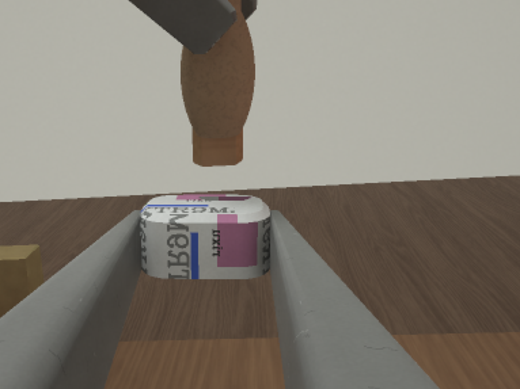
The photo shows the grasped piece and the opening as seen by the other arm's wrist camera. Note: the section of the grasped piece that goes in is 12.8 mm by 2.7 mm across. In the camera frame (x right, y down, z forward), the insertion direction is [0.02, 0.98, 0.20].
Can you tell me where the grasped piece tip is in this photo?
(218, 163)

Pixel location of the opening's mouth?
(224, 198)

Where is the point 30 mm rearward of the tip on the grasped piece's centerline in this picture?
(217, 47)

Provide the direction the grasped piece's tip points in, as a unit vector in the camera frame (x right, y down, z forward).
[0.03, 0.91, 0.41]

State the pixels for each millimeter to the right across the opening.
3.8

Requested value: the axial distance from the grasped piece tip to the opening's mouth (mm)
10 mm

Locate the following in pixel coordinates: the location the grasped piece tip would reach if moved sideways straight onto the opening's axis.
(224, 160)

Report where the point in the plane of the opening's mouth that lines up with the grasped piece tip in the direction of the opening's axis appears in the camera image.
(218, 203)

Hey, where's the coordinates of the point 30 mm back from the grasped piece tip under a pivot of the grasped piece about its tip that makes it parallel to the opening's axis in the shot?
(217, 43)

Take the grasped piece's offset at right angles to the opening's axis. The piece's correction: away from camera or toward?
Away from the camera.

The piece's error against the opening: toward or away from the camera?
Toward

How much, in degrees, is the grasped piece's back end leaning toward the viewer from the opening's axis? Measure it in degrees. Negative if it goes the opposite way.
13

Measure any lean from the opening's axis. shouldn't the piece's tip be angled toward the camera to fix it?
yes

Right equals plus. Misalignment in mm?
-2 mm

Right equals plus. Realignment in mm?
2 mm

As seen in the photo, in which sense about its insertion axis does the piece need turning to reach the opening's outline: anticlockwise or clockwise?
clockwise

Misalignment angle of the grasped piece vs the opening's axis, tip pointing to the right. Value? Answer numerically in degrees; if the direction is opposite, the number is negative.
0
